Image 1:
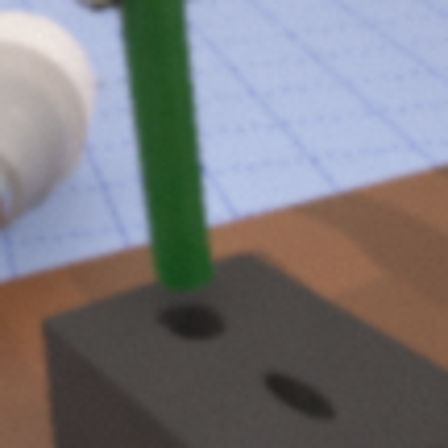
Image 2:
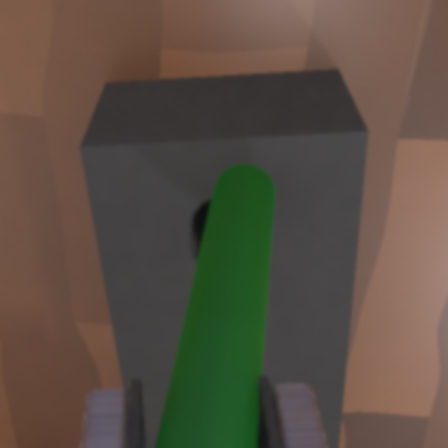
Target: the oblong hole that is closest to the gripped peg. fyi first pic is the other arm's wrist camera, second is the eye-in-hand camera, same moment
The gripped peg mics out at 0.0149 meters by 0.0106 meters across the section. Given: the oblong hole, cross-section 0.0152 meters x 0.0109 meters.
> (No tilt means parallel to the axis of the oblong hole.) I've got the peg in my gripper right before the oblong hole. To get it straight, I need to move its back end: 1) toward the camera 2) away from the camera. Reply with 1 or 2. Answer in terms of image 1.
2
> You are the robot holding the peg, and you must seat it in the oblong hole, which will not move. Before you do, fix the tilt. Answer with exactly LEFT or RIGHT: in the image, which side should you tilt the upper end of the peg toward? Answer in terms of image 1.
RIGHT
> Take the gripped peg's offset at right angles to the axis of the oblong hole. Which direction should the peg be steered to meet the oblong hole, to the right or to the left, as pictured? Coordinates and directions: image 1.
It should be steered to the right.
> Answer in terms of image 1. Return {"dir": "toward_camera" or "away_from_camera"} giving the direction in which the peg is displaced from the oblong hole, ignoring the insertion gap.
{"dir": "away_from_camera"}
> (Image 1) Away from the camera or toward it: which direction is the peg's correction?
Toward the camera.
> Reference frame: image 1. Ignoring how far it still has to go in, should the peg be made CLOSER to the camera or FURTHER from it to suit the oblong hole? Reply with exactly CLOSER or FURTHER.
CLOSER
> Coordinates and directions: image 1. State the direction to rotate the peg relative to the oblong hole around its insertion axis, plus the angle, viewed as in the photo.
counterclockwise, 15°
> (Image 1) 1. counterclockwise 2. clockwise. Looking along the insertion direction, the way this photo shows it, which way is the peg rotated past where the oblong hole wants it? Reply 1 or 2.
2
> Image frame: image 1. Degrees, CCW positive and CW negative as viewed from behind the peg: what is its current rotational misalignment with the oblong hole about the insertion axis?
-15°
